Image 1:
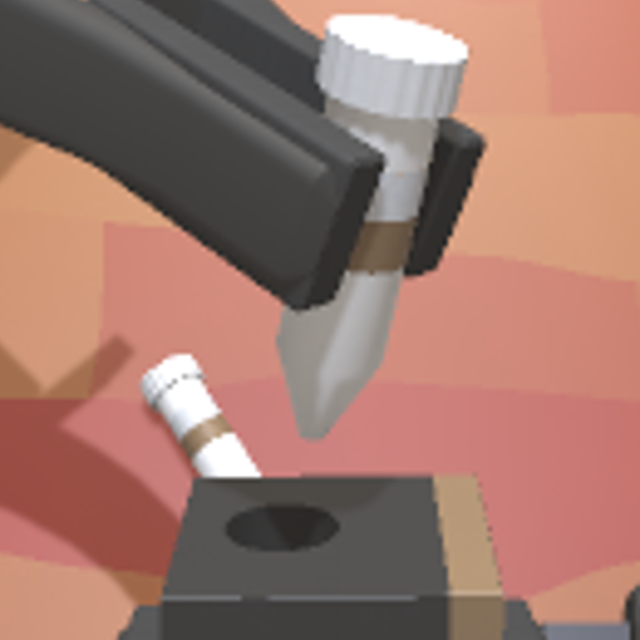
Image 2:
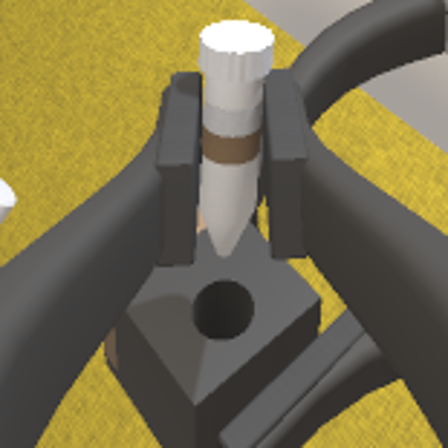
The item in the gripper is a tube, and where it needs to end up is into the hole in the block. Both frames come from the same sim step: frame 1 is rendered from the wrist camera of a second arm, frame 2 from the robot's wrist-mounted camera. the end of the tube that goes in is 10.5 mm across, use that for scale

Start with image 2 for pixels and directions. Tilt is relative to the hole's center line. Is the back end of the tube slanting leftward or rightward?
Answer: It slants rightward.
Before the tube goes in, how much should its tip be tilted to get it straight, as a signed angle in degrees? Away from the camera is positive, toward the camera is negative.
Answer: +15°
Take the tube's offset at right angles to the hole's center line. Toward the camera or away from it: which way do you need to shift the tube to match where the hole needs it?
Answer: Toward
